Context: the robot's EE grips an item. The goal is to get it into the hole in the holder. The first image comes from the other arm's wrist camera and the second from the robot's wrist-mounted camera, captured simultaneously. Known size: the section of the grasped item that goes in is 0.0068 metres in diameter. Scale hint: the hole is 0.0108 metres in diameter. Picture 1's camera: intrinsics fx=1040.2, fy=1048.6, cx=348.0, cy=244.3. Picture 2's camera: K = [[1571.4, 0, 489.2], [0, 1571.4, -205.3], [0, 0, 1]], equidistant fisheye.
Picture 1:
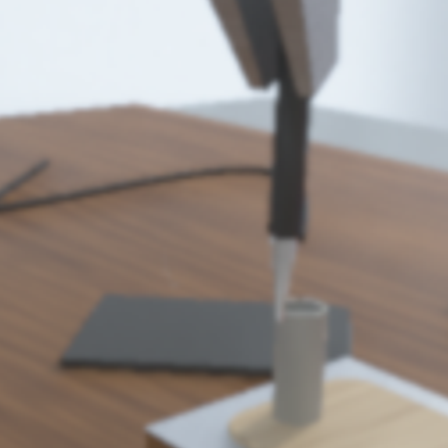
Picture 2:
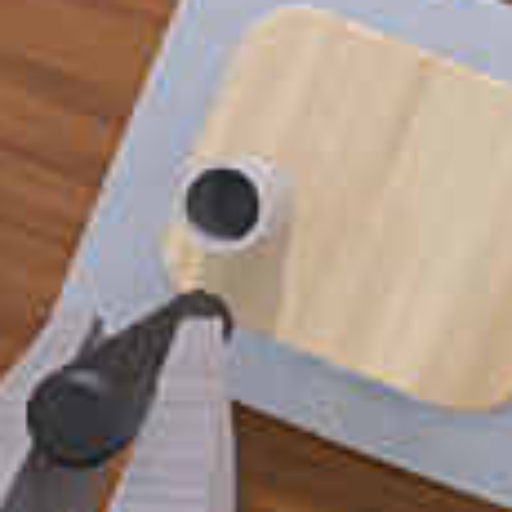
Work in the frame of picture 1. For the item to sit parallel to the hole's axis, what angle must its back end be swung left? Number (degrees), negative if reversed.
1.5
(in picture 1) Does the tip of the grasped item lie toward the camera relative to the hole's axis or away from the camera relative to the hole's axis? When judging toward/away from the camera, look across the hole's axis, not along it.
Toward
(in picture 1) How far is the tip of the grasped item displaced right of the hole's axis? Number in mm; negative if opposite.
-5.6
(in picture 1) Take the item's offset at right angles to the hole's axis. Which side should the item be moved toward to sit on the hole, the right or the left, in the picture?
right
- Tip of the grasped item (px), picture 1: (279, 319)
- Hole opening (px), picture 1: (302, 307)
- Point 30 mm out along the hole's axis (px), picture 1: (306, 193)
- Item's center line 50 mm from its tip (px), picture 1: (292, 118)
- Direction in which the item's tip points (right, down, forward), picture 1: [-0.08, 0.95, 0.29]
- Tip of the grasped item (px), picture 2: (222, 305)
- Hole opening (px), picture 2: (222, 205)
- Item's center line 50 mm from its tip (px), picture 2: (161, 353)
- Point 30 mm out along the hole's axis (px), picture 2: (182, 215)
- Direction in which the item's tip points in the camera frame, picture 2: [-0.04, 0.21, 0.98]
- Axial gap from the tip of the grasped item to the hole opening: 1.2 mm
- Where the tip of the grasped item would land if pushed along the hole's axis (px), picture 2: (223, 304)
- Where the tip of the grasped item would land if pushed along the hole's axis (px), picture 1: (279, 323)
